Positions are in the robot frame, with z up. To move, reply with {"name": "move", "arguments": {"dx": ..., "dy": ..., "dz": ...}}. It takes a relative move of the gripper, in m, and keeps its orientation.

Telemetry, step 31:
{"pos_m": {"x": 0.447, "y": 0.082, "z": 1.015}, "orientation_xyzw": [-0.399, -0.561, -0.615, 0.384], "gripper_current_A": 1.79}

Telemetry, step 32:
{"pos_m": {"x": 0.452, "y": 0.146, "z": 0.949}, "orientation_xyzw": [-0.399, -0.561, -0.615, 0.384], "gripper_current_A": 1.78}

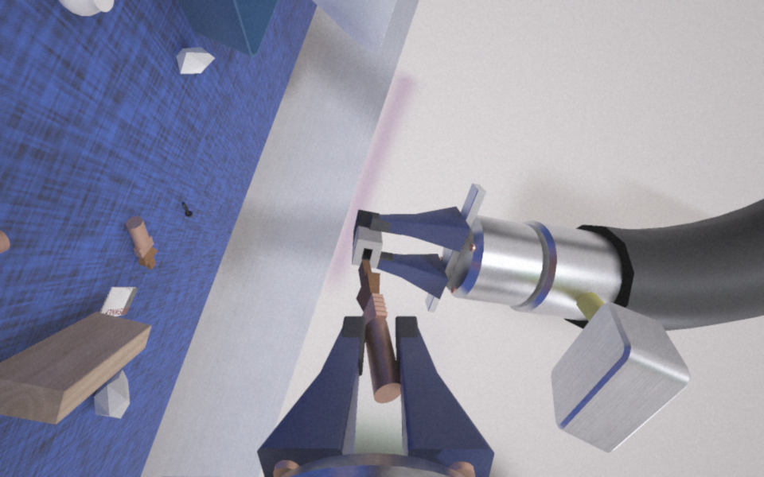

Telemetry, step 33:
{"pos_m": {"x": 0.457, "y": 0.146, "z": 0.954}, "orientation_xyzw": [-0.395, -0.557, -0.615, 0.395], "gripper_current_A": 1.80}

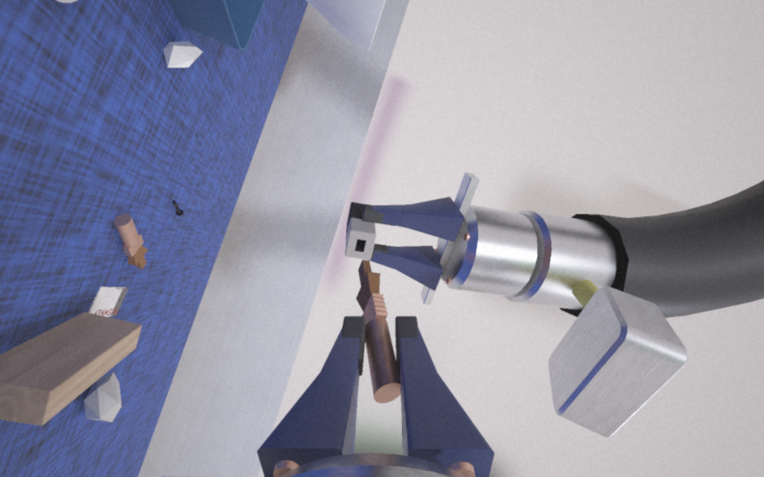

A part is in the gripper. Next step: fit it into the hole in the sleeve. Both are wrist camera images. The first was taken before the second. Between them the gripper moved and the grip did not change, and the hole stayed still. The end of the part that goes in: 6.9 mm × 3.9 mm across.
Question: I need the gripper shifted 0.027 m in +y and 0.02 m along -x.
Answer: {"name": "move", "arguments": {"dx": -0.020, "dy": 0.027, "dz": 0.000}}

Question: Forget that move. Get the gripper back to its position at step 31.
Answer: {"name": "move", "arguments": {"dx": -0.010, "dy": -0.064, "dz": 0.061}}

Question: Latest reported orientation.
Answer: [-0.395, -0.557, -0.615, 0.395]
